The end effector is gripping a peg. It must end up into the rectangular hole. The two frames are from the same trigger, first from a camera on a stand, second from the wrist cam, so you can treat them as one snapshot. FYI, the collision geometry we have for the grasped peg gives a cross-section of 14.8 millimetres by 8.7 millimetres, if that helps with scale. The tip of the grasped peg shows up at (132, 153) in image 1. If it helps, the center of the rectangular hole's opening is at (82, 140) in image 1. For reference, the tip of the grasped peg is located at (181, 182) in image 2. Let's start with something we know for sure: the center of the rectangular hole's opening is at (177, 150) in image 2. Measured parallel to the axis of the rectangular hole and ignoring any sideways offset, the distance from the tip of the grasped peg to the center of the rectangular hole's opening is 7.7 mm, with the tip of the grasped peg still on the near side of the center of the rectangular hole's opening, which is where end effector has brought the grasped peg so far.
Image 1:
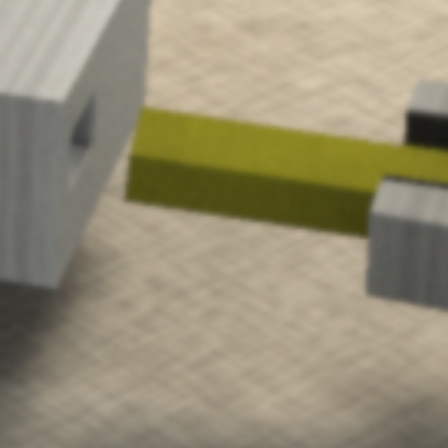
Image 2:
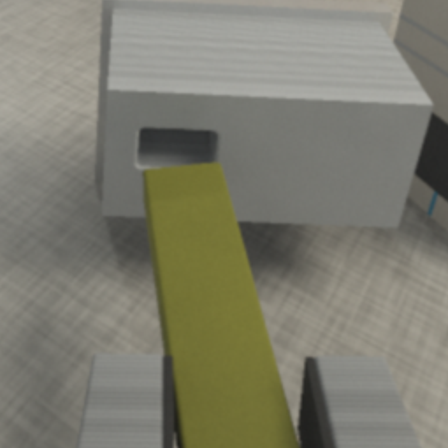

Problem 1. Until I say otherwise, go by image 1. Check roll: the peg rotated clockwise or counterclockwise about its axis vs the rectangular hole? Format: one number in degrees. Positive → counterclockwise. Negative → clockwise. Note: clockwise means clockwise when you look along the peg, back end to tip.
5

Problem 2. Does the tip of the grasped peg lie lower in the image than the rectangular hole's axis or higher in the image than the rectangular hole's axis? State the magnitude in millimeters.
0.8 mm lower

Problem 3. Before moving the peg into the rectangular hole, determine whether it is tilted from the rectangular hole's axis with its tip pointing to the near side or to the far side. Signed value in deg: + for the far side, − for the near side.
-7
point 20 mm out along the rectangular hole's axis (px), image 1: (211, 159)
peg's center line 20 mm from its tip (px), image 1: (263, 173)
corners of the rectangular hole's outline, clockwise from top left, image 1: (95, 90), (93, 145), (69, 192), (71, 135)
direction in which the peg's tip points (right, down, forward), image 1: [-0.98, -0.15, 0.13]
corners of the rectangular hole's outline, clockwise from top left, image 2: (139, 128), (219, 132), (213, 170), (136, 167)
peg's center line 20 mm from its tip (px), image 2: (200, 274)
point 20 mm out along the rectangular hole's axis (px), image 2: (183, 226)
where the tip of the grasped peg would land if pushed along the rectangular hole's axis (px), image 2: (179, 155)
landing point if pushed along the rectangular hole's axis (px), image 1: (83, 146)
